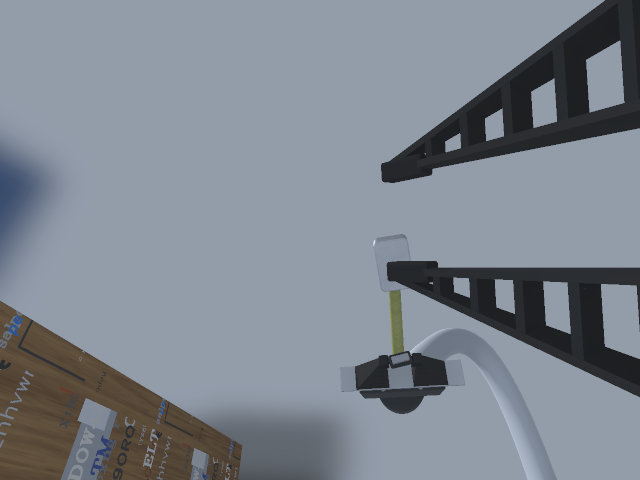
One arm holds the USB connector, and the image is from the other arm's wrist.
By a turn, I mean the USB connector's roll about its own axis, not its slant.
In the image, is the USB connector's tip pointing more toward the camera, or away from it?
toward
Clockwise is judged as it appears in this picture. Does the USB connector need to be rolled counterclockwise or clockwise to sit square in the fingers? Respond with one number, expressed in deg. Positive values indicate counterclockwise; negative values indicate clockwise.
-10
